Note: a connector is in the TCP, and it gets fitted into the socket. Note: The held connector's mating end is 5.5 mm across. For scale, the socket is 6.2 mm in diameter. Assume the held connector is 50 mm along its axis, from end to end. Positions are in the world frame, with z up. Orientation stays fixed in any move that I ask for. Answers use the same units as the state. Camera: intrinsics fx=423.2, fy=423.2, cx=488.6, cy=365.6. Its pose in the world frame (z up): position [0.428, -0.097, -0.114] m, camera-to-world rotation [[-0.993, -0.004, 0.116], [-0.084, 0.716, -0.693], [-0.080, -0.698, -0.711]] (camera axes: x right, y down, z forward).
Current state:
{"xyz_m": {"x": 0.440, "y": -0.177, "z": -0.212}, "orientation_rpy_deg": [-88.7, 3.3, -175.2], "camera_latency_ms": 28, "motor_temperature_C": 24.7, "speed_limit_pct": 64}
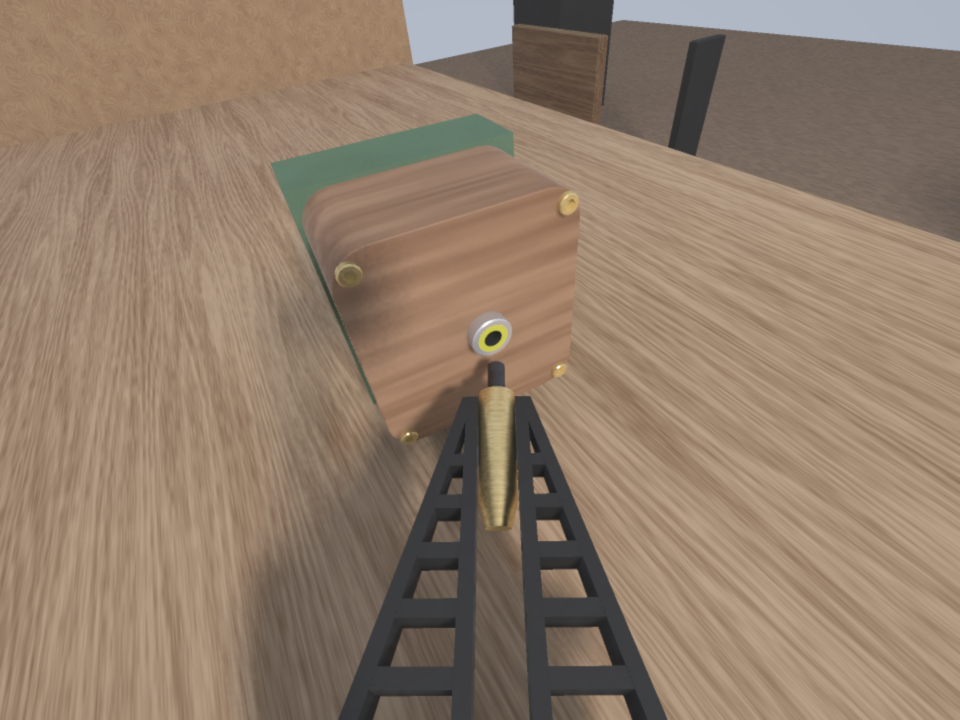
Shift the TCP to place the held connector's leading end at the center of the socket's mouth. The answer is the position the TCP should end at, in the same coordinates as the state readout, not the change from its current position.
{"x": 0.441, "y": -0.181, "z": -0.205}
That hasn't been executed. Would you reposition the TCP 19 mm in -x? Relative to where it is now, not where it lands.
{"x": -0.019, "y": 0.000, "z": 0.000}
